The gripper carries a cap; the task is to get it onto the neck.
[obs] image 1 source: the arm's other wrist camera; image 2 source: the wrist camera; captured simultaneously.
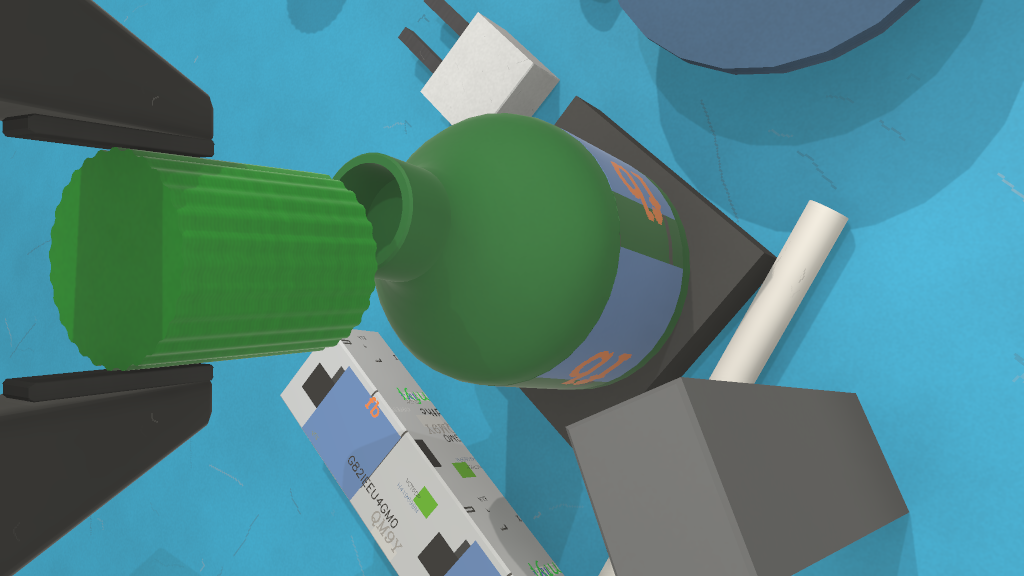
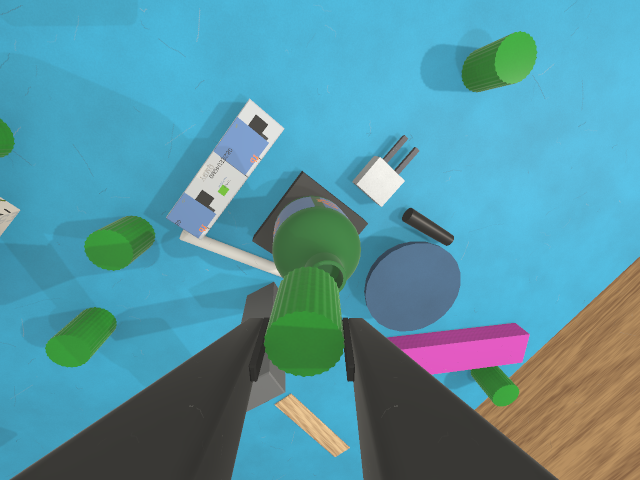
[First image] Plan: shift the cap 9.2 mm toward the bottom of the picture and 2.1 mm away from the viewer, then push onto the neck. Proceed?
Not yet. That move goes the wrong way. Swing the cap's rear end 7 degrees toward the top of the picture, pivoting on its leading end. Shift the cap 9.2 mm toward the top of the picture and 2.1 mm away from the viewer. Then push it straight on.
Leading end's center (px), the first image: (309, 262)
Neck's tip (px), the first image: (362, 212)
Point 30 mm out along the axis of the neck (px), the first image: (206, 169)
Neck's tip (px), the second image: (326, 279)
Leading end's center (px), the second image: (308, 293)
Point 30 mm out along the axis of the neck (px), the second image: (338, 318)
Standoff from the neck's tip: 10.7 mm
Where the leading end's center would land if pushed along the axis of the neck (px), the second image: (306, 282)
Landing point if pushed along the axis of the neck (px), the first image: (359, 271)
